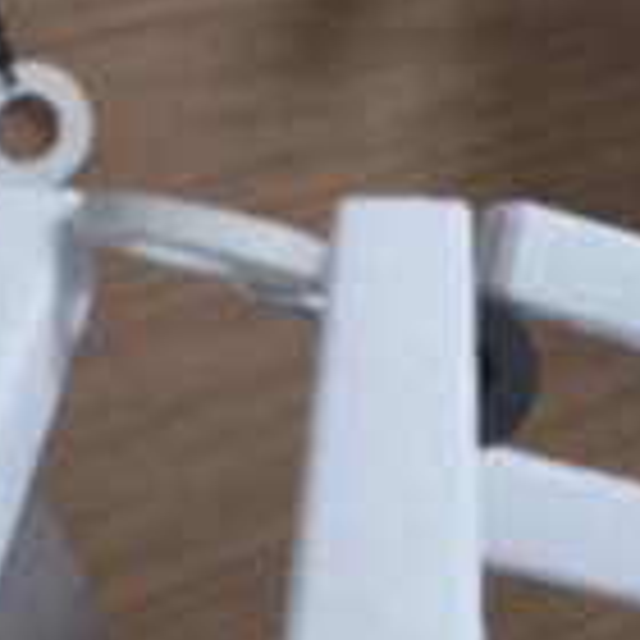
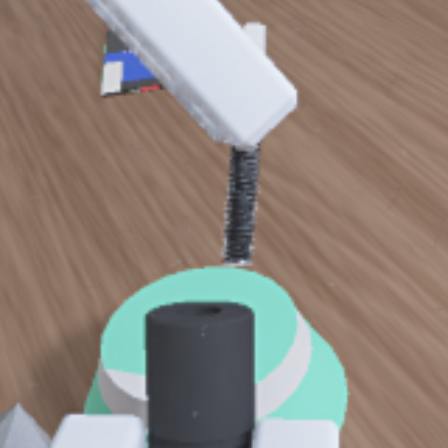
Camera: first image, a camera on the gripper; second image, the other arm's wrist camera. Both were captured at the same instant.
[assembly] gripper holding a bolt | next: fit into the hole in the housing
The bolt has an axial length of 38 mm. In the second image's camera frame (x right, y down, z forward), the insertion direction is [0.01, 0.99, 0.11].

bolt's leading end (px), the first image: (310, 294)
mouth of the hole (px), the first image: (464, 371)
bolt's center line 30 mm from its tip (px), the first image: (190, 236)
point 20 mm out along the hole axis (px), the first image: (470, 380)
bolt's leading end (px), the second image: (236, 264)
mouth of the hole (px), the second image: (199, 310)
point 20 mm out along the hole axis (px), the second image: (196, 161)
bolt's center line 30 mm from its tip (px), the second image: (251, 75)
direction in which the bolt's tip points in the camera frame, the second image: [-0.06, 0.99, -0.16]
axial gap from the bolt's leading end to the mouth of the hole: 4 mm
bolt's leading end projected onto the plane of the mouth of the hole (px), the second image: (237, 287)
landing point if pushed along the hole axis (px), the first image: (313, 295)

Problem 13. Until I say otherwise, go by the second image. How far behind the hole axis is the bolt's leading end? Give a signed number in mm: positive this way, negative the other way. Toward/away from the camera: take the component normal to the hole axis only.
15

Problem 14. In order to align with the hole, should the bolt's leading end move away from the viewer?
no

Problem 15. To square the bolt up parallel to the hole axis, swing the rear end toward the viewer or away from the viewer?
toward

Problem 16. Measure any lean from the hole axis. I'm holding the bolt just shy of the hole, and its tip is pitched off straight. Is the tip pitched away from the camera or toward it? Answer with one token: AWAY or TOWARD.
TOWARD

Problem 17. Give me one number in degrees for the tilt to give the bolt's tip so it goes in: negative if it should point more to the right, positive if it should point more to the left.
-6°

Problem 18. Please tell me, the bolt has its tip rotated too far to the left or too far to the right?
Too far to the left.

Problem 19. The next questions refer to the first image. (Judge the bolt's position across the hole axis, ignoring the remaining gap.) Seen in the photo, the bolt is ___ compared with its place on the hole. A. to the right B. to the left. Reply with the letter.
B
